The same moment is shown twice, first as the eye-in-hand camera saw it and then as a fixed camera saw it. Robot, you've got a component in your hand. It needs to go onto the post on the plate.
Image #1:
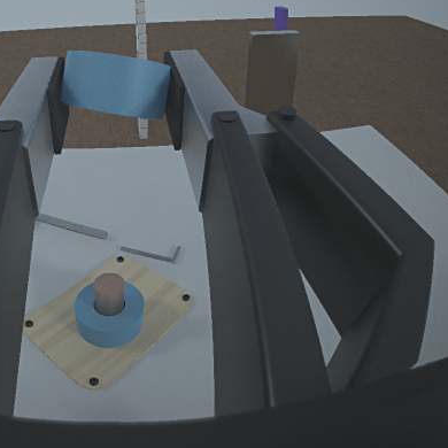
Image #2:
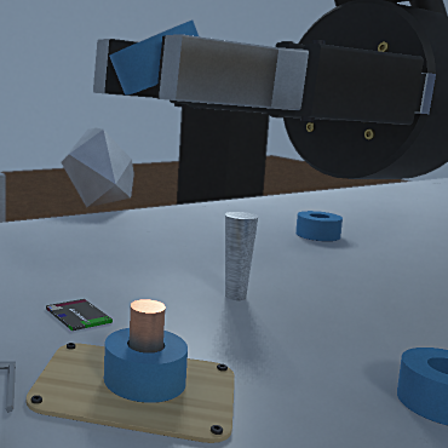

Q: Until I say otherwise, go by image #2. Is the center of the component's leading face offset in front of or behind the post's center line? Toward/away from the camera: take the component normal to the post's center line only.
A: Behind

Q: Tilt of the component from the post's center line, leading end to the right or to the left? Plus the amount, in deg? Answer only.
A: Right, 24°

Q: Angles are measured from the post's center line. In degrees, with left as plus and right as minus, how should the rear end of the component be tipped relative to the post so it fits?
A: -24°
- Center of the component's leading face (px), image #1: [111, 110]
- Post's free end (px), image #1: [109, 283]
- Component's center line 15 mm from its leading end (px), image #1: [118, 65]
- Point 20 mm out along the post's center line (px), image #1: [108, 255]
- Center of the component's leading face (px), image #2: [166, 78]
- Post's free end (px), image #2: [147, 306]
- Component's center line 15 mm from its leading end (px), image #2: [152, 42]
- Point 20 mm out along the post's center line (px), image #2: [149, 259]
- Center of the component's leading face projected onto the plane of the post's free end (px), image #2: [155, 301]
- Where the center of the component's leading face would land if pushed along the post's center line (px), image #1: [114, 292]

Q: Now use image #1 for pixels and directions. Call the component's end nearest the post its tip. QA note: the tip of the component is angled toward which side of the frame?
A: Left

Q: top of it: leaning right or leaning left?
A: right
